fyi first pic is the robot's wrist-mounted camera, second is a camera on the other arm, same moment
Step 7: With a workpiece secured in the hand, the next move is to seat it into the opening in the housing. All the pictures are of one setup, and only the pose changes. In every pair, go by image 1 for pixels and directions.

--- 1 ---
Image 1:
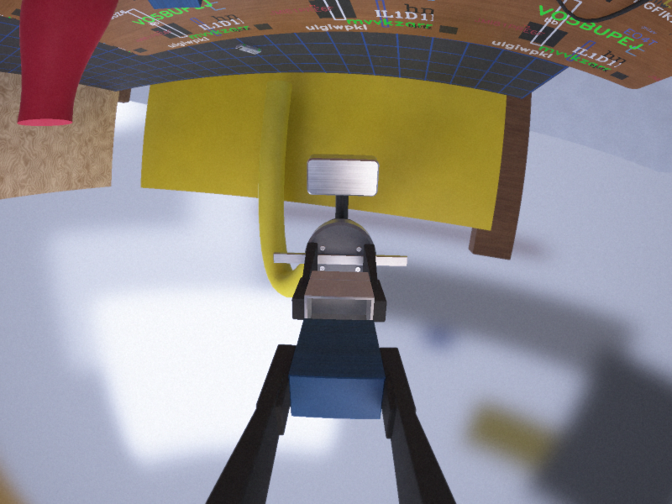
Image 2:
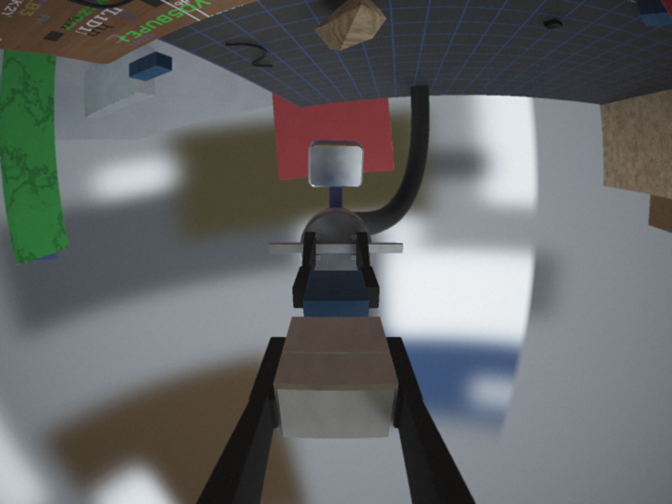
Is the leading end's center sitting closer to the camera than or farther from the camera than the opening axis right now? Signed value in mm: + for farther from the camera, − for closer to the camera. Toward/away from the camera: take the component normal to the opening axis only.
0
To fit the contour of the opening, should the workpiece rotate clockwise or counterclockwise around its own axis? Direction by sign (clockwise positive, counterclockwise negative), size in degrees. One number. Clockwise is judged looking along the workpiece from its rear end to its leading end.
0
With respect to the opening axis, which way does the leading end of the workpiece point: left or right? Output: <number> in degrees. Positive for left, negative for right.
0
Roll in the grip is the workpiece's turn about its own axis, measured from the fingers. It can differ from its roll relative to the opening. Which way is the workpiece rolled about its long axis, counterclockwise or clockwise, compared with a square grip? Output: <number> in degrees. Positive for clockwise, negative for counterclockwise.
0
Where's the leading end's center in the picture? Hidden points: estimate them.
(338, 337)
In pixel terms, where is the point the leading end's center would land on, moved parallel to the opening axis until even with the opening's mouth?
(338, 317)
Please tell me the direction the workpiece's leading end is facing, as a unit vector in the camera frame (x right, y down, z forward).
[0.02, -0.23, 0.97]

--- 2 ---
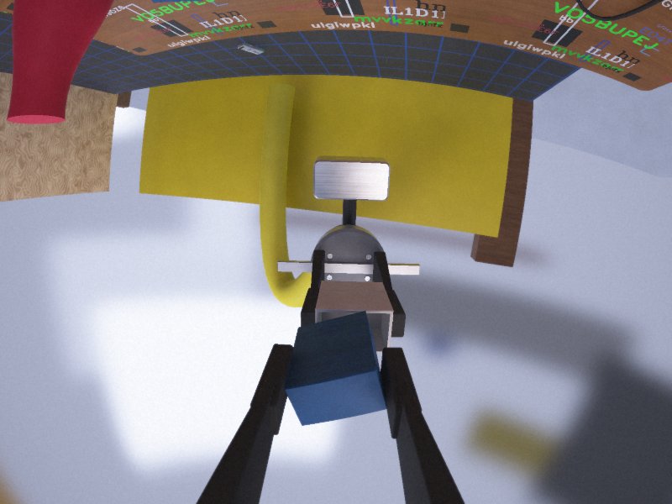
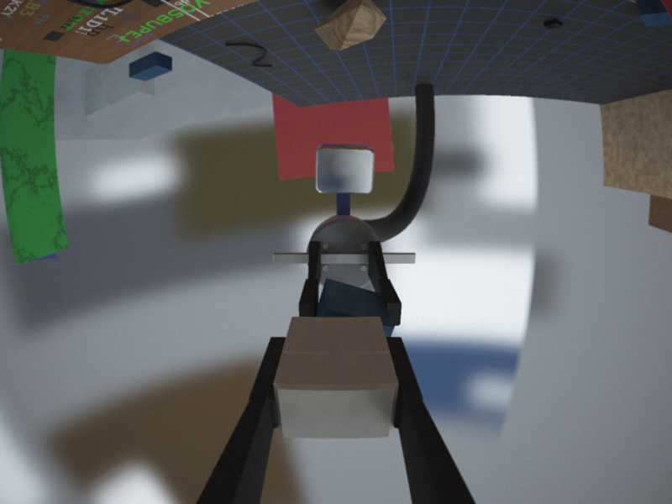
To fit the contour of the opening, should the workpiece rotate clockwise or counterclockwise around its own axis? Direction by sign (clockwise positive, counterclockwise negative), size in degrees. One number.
17
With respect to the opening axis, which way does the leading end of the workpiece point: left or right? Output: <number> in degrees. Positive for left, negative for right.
1
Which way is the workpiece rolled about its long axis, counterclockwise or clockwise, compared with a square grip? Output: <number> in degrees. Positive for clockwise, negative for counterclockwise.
-17
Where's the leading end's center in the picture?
(336, 336)
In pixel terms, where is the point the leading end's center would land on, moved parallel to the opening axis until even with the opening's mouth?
(337, 332)
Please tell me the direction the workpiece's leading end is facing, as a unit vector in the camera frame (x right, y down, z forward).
[0.00, -0.25, 0.97]
